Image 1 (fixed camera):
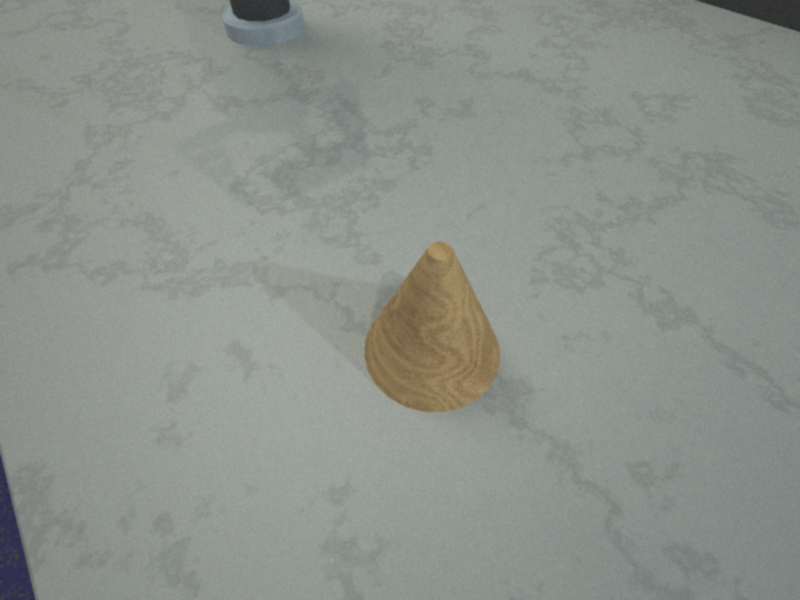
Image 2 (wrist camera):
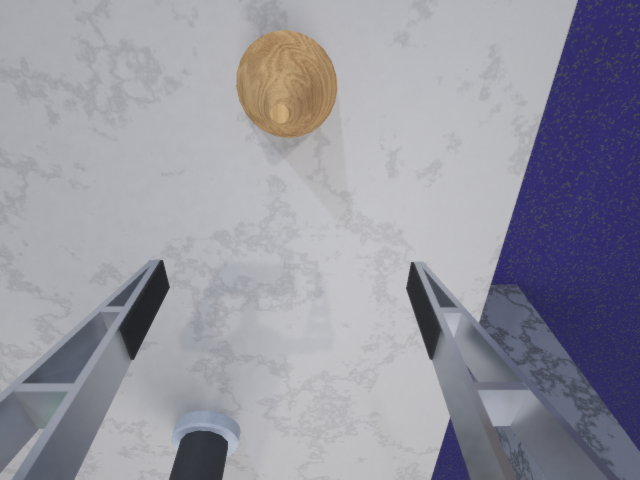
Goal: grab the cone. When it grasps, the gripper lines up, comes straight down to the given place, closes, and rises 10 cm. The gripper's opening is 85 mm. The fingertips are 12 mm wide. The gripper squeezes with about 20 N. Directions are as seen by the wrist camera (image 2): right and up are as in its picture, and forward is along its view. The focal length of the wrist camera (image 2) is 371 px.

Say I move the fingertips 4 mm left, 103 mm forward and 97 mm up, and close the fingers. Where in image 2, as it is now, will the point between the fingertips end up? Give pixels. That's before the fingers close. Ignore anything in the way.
(296, 105)

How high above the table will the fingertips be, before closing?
56 mm

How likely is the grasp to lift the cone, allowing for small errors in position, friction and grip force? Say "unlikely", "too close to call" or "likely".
likely

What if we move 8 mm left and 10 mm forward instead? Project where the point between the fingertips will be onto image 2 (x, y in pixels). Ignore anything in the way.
(268, 272)

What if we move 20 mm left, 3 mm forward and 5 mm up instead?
(233, 260)
